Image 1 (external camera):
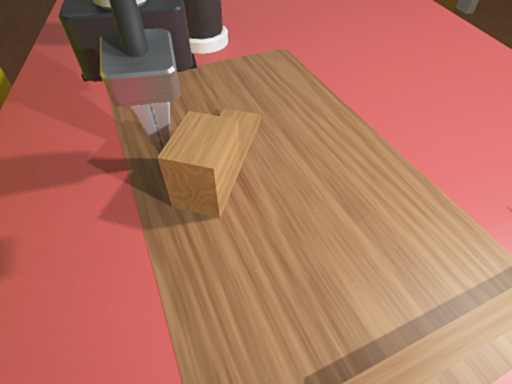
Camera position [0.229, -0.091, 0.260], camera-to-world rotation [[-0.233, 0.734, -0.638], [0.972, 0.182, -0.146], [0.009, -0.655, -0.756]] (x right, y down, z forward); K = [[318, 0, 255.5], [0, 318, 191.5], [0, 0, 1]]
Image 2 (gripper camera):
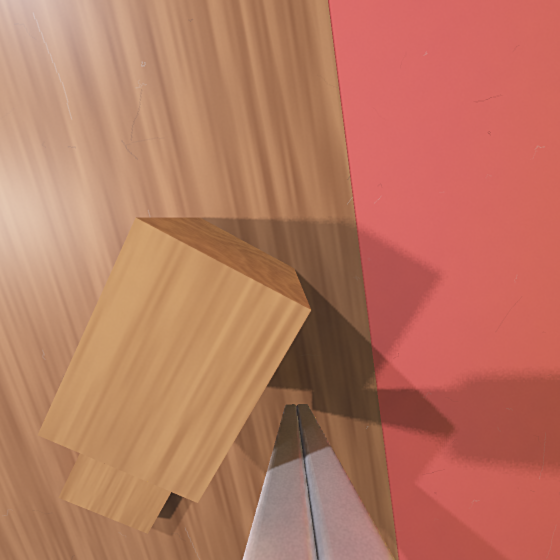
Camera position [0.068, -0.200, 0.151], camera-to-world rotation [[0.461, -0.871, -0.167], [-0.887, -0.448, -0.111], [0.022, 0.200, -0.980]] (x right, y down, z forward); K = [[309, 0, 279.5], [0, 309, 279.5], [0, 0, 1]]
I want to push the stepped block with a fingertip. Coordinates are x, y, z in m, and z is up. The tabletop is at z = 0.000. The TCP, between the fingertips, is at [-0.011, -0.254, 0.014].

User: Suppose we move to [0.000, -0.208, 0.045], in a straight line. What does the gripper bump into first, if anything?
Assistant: The stepped block
